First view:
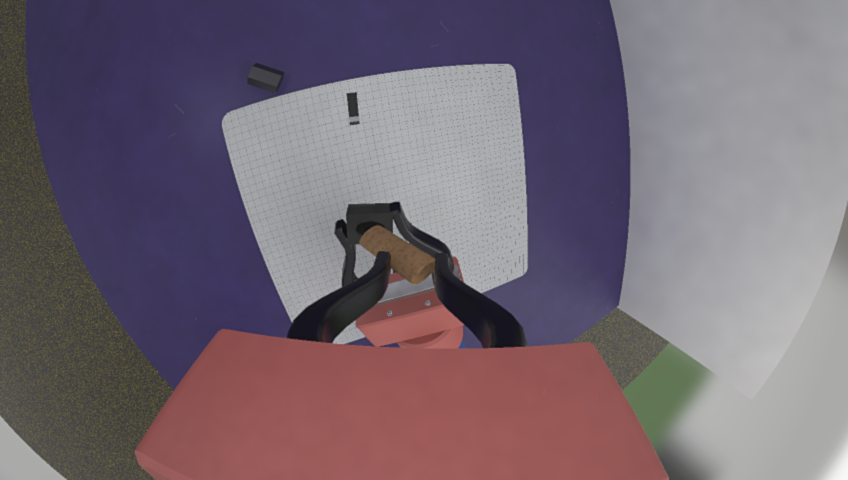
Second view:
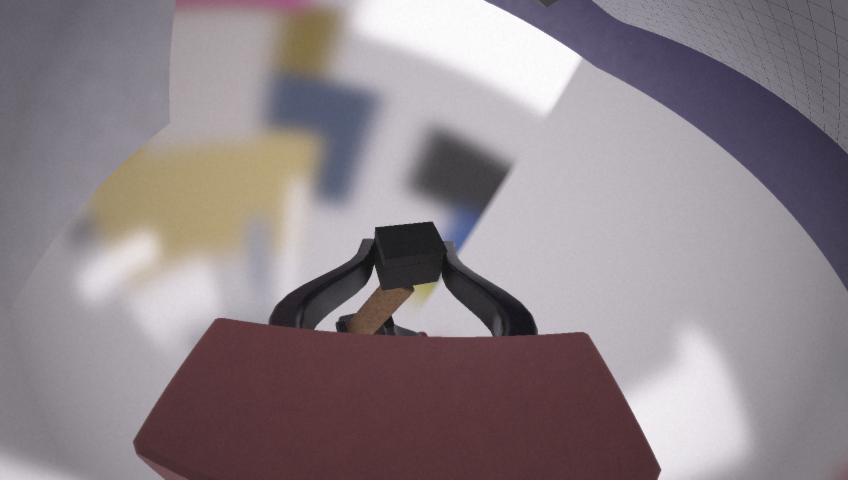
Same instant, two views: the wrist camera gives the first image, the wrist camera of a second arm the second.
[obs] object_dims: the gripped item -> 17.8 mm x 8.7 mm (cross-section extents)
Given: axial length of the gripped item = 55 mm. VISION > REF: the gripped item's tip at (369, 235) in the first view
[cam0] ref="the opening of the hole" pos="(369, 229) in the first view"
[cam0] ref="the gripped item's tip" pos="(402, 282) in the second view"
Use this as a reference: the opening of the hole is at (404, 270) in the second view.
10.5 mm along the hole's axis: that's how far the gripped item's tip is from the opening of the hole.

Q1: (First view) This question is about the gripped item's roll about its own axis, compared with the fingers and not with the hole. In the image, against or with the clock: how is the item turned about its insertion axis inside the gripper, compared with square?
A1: against the clock
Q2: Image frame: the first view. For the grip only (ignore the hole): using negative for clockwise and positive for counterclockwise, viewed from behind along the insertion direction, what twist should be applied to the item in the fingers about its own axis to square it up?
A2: -27°
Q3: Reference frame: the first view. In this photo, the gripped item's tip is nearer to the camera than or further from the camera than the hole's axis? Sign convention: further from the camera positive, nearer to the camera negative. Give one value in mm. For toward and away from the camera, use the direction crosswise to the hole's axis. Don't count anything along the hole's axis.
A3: -0.1
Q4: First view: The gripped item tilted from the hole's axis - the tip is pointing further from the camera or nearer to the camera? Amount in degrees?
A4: 1° nearer
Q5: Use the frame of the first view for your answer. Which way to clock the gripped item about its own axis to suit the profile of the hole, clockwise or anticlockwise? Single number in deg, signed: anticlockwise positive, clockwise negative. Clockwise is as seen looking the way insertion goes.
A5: -28
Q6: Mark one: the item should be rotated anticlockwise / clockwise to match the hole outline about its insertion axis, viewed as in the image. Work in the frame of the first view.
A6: clockwise
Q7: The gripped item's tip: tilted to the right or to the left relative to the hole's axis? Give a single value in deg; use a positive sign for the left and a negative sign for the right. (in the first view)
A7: +29
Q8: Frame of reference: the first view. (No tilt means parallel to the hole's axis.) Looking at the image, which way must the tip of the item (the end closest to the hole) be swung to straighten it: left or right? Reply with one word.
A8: right
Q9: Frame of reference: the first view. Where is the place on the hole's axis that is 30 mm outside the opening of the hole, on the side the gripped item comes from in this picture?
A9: (370, 248)
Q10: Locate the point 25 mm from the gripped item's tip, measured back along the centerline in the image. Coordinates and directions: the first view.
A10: (391, 249)
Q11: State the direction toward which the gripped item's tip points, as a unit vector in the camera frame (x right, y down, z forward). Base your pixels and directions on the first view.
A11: [-0.63, -0.35, 0.70]
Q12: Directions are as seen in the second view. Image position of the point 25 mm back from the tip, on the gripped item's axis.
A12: (379, 307)
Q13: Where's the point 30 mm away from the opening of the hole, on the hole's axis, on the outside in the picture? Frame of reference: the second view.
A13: (399, 301)
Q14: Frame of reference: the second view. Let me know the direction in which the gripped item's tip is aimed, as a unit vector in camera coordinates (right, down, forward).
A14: [0.59, -0.69, -0.42]
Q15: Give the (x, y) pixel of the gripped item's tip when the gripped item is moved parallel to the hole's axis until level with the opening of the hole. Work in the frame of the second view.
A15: (404, 270)
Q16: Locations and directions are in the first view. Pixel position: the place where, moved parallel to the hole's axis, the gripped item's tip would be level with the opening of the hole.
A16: (369, 229)
